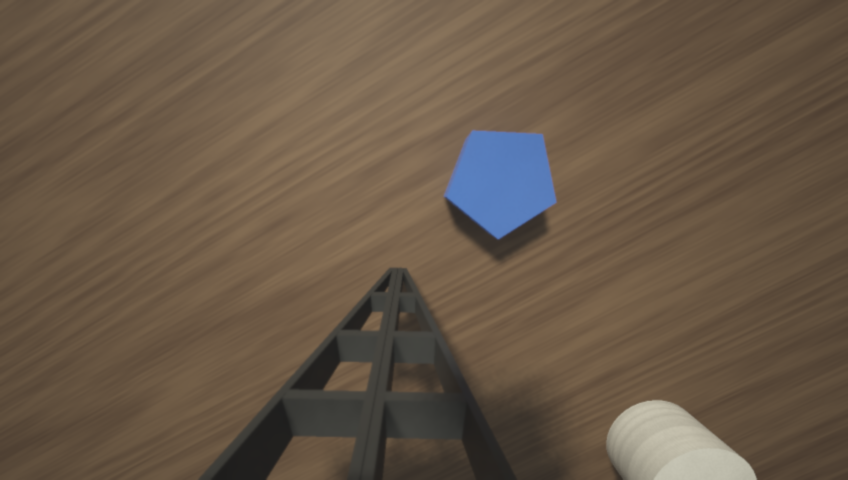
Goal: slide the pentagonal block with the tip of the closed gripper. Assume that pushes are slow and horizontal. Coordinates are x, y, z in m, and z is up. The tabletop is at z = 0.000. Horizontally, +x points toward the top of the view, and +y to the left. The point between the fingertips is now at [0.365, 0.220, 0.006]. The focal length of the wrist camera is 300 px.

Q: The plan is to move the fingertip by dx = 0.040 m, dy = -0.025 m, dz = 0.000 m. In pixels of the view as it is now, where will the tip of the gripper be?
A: [459, 175]

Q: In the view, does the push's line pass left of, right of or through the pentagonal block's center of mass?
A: Left of it

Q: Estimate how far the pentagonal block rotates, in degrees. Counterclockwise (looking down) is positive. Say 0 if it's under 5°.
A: -20
